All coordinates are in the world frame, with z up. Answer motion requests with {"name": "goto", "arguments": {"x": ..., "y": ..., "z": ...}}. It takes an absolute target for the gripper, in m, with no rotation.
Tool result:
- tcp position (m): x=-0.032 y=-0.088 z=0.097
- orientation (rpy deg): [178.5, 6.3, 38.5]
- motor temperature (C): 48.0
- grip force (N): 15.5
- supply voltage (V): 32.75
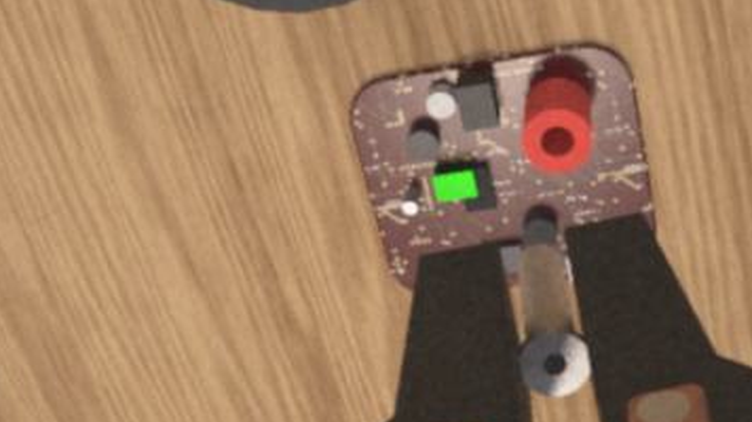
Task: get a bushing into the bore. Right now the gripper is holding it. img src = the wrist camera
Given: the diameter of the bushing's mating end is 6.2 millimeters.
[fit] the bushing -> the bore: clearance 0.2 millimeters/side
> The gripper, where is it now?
x=-0.032 y=-0.088 z=0.097

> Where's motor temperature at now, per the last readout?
48.0 C

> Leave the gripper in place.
{"name": "goto", "arguments": {"x": -0.032, "y": -0.088, "z": 0.097}}
